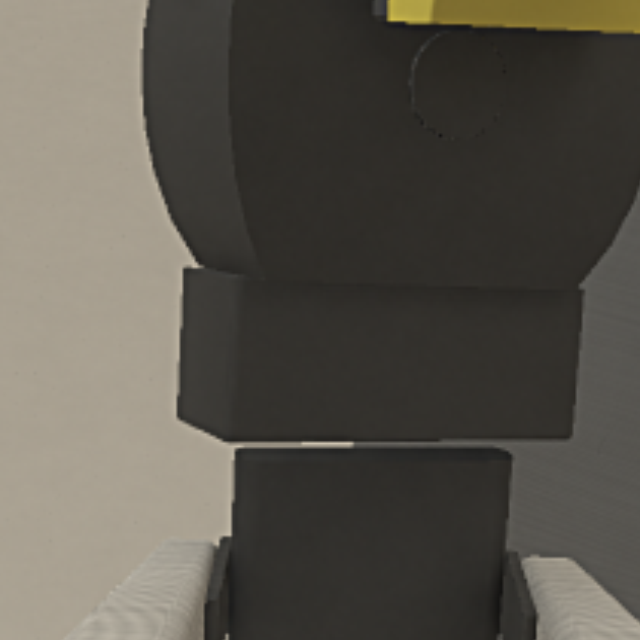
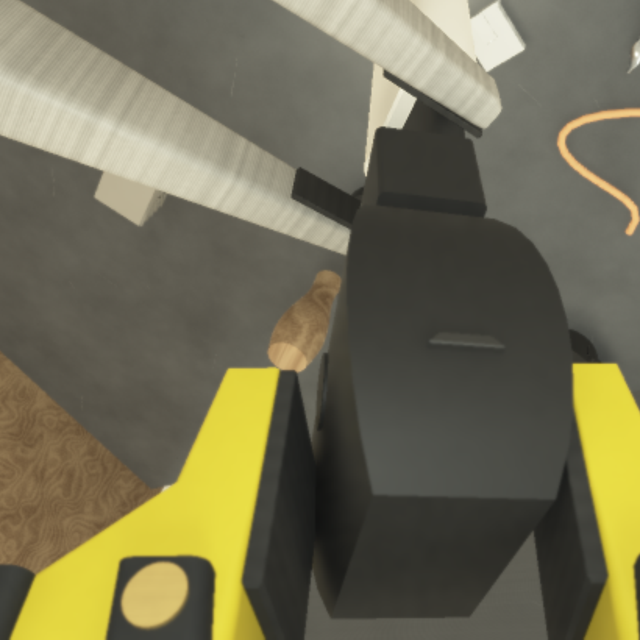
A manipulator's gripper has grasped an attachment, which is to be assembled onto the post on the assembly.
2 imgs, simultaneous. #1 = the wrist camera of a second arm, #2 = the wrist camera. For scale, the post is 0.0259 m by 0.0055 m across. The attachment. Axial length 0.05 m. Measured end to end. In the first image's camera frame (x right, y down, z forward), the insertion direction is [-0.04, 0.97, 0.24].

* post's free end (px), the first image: (374, 453)
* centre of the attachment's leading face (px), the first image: (375, 429)
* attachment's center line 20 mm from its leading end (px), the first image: (390, 204)
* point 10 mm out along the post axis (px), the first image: (381, 346)
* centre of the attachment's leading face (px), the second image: (401, 225)
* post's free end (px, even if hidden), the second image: (419, 223)
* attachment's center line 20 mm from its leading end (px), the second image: (410, 330)
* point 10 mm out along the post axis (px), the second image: (419, 267)
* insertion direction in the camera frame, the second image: [-0.01, -0.67, 0.74]
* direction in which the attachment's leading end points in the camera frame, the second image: [-0.08, -0.71, 0.70]
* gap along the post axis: 3 mm
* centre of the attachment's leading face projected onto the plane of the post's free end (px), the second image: (402, 212)
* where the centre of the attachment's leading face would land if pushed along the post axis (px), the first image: (373, 462)

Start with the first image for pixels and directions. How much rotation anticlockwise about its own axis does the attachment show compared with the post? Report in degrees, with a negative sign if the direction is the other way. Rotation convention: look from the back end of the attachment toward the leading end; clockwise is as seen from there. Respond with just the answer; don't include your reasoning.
12

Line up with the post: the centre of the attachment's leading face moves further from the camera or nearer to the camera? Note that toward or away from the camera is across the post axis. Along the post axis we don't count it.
further

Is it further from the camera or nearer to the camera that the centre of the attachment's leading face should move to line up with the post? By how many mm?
3 mm further

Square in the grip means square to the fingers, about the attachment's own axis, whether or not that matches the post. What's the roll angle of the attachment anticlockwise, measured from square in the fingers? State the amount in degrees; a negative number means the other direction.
-13

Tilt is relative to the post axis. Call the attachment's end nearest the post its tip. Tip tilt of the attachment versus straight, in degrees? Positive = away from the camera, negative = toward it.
-5°

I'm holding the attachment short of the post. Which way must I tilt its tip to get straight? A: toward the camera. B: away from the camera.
B

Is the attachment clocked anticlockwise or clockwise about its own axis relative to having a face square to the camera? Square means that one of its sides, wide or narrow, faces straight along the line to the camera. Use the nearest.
anticlockwise

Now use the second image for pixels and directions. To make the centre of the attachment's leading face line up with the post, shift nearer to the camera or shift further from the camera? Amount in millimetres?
2 mm further

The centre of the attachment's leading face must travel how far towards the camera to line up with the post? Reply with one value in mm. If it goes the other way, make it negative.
-2
